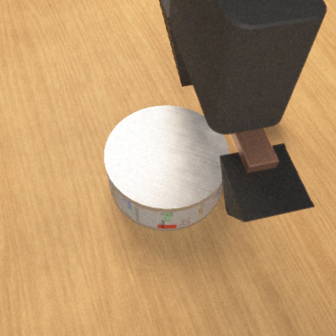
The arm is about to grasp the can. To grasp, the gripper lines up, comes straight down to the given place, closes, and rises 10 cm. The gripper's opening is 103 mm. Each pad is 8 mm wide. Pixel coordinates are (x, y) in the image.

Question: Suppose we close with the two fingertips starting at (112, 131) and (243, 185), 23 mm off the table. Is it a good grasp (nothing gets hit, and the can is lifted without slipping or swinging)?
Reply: Yes.
